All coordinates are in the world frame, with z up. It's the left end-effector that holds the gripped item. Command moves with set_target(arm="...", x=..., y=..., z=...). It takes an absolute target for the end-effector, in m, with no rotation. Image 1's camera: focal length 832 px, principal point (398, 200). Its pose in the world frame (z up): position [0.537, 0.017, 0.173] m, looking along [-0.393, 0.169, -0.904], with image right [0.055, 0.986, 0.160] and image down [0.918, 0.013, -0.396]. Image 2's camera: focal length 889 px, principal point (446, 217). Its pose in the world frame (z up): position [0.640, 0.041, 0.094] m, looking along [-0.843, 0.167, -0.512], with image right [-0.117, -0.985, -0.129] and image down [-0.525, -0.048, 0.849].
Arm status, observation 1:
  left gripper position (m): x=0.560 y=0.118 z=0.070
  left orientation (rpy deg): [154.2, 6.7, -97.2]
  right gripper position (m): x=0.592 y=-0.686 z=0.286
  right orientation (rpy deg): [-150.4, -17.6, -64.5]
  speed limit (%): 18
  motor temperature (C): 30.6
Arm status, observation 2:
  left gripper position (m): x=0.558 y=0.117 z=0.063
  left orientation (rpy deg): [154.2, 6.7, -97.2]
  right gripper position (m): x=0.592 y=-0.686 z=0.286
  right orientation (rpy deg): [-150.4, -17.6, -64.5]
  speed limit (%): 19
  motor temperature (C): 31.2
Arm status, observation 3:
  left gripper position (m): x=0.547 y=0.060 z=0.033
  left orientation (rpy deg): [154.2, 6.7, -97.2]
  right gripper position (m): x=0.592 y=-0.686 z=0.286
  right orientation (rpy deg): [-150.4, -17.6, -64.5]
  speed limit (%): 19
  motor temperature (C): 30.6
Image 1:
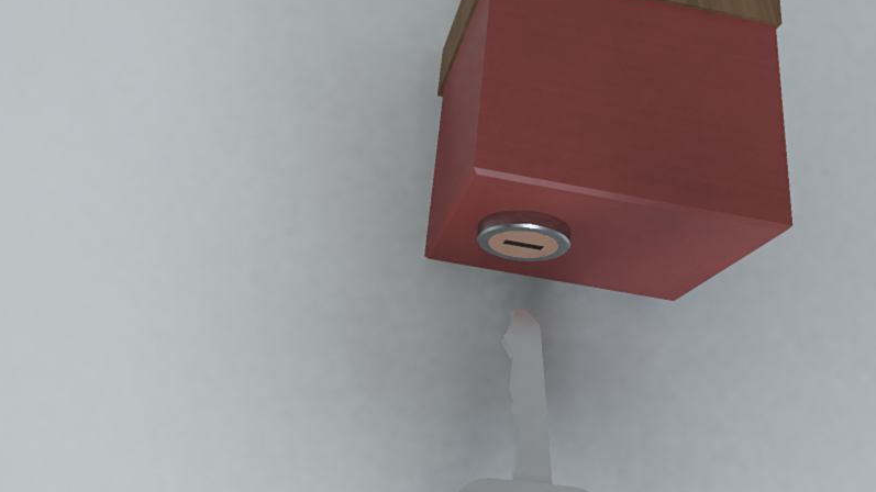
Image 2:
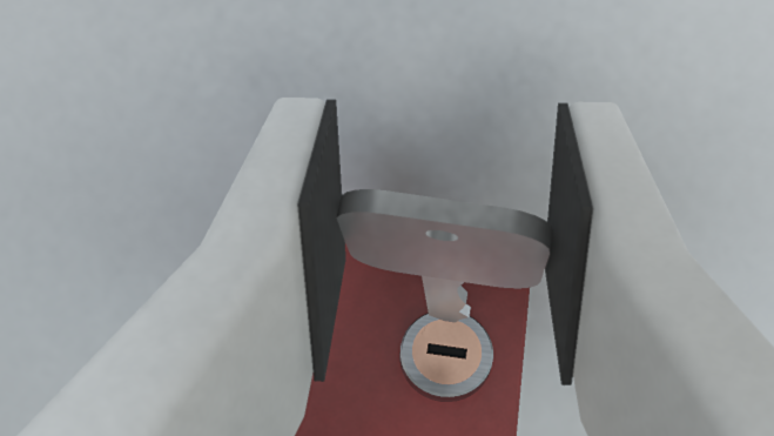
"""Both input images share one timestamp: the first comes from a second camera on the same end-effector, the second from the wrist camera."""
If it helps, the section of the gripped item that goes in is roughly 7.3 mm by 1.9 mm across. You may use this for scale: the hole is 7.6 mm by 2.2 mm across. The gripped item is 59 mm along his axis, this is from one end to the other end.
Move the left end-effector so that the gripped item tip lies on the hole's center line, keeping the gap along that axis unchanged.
set_target(arm="left", x=0.547, y=0.060, z=0.034)
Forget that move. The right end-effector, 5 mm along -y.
set_target(arm="right", x=0.592, y=-0.691, z=0.286)
